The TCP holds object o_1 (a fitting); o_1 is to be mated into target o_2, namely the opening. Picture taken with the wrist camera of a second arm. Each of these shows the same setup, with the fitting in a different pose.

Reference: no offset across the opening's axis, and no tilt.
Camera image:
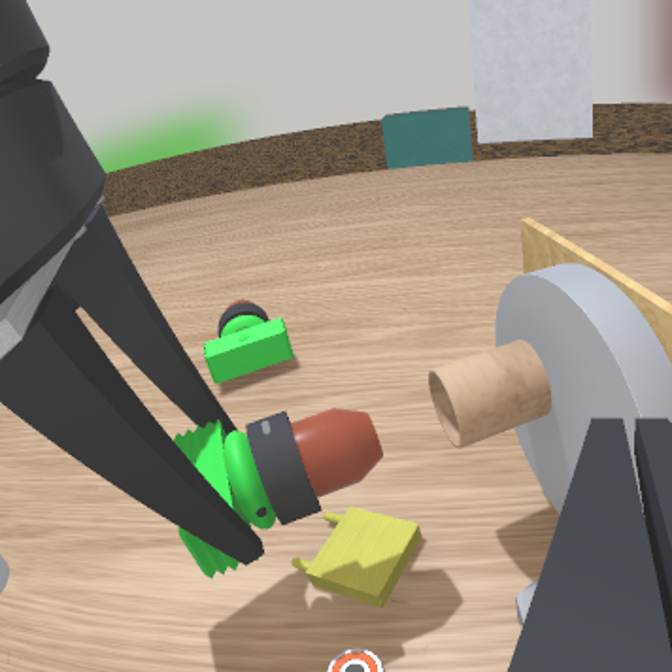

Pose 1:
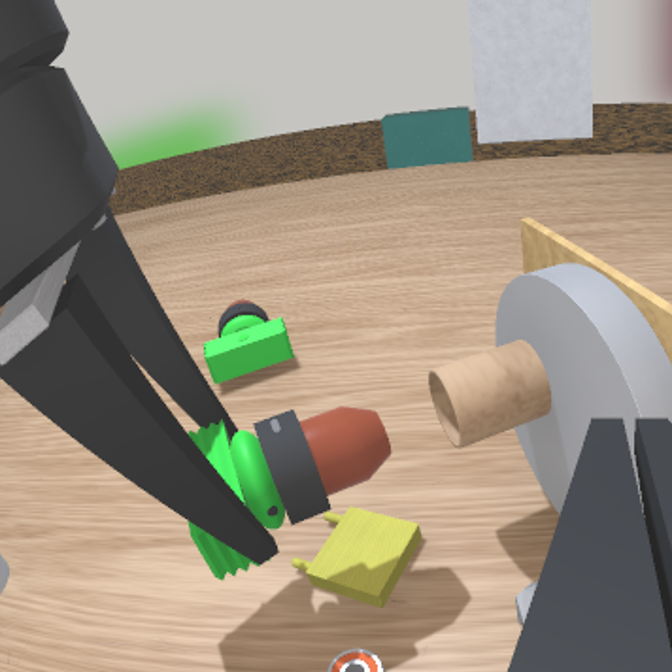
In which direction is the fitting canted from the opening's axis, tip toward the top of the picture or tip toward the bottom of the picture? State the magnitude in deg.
0.8° up
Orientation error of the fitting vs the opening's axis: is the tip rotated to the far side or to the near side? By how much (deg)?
3.7° to the far side
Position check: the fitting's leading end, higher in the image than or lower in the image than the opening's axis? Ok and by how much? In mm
0 mm
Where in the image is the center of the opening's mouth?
[444, 409]

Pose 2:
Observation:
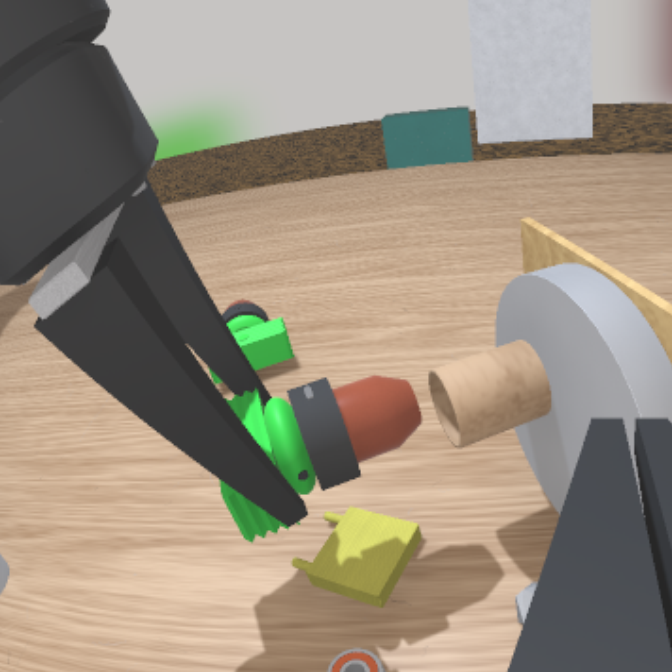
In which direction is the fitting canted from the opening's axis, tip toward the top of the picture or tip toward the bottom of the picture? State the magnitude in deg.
0.0°
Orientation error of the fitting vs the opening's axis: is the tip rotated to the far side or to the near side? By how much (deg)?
0.0°
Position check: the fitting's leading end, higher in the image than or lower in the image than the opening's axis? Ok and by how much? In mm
7 mm higher
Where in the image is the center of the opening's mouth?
[444, 409]
